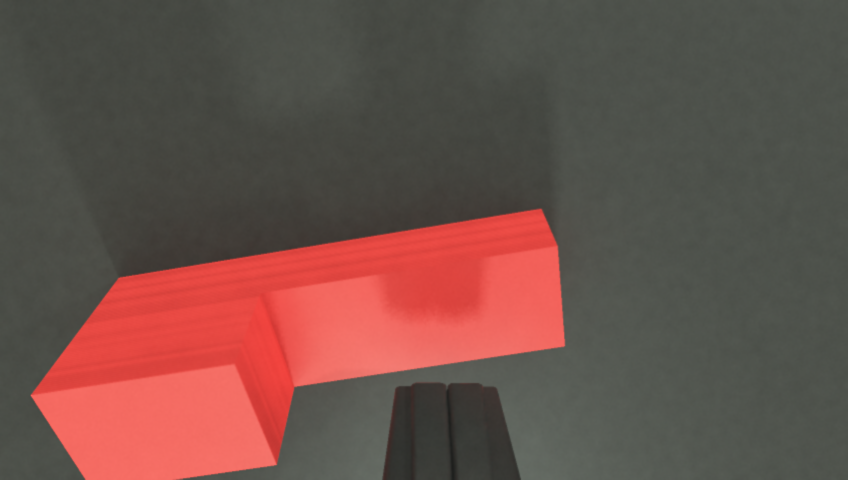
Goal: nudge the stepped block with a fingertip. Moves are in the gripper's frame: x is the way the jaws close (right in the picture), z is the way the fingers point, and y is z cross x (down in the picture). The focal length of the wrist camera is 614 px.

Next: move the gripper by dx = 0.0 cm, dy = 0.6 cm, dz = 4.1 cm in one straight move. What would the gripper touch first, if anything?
The stepped block

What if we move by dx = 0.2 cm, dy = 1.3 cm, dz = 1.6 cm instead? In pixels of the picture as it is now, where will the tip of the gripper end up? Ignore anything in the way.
(447, 391)

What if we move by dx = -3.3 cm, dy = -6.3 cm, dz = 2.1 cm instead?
(270, 81)
